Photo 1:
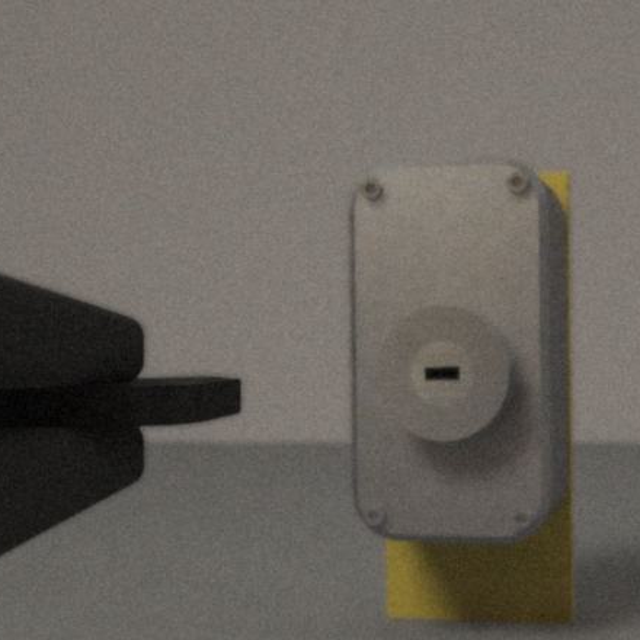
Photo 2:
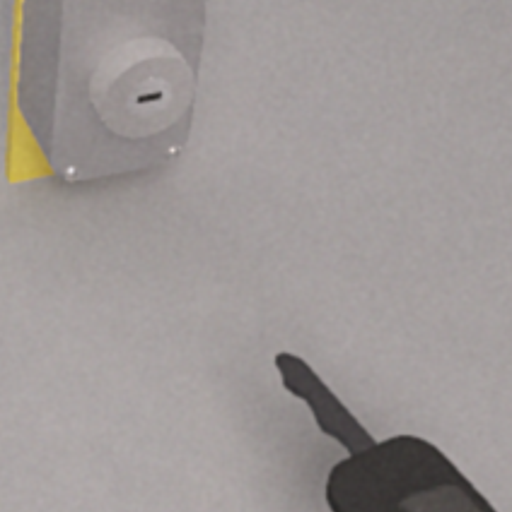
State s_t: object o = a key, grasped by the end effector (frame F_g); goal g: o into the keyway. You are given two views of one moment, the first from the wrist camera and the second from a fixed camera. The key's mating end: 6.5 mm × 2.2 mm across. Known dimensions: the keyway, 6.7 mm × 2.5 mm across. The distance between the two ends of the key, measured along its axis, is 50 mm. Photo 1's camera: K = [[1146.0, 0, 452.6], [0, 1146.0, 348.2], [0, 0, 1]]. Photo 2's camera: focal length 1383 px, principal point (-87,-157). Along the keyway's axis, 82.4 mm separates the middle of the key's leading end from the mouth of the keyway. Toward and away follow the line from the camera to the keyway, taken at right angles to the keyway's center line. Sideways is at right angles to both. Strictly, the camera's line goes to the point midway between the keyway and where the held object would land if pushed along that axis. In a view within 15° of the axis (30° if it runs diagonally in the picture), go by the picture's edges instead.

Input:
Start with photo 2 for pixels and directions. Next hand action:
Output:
Swing the key's back end 8° left and 5° towards the camera, pivoting on its tip. Move the key 8.6 mm right and 5.6 mm away from the camera. Then slide it straight in.
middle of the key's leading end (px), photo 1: (203,384)
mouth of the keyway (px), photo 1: (442,373)
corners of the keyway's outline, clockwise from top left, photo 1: (424,367), (459,366), (459,380), (425,380)
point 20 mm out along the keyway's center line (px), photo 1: (415,375)
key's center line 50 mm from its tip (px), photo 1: (21,406)
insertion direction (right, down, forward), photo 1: [0.22, 0.00, 0.97]
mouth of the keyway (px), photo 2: (149,97)
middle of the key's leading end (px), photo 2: (279,357)
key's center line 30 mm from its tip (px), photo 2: (383,476)
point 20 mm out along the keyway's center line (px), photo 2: (184,148)
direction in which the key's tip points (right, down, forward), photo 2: [-0.43, -0.45, 0.78]
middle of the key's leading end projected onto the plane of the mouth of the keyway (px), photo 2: (112,103)
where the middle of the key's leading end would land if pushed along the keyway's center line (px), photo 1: (390,371)
